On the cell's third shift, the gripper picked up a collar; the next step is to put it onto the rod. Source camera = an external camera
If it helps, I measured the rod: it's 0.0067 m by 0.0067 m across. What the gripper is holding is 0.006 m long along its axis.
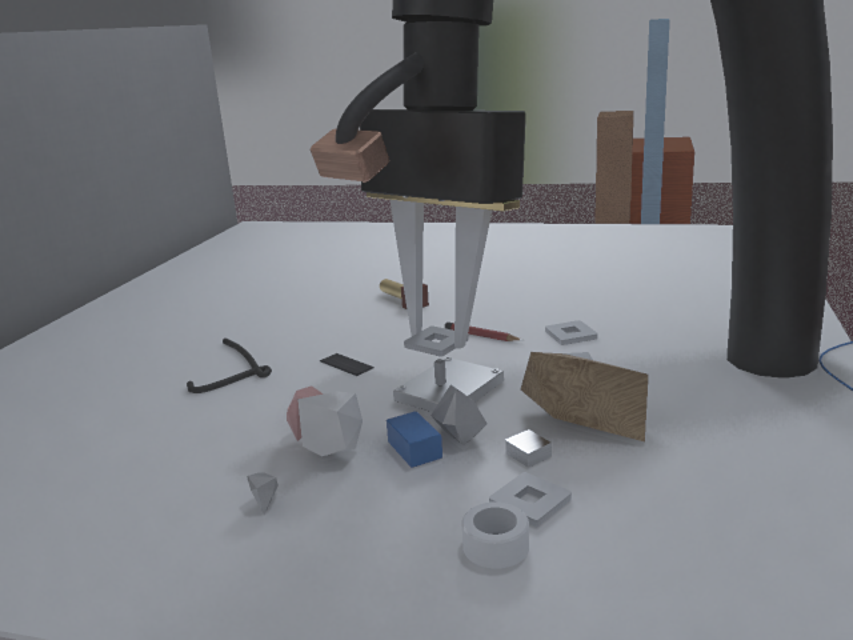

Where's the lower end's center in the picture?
(436, 344)

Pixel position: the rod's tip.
(439, 359)

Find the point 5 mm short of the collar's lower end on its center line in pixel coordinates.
(436, 338)

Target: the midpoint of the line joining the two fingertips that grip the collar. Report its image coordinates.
(437, 342)

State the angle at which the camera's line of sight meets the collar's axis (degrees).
67°

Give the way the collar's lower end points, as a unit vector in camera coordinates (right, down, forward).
[0.06, 0.93, 0.36]

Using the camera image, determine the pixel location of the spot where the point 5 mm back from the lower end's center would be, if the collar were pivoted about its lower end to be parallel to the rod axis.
(436, 338)

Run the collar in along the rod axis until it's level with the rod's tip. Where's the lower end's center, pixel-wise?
(437, 360)

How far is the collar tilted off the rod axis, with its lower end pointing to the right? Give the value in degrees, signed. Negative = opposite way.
0

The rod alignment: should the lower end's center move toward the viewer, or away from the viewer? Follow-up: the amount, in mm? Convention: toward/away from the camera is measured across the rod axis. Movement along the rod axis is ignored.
Can't tell exactly from this view: probably between 4.0 mm toward and 8.0 mm away. I'd look again from closer, or from another side.
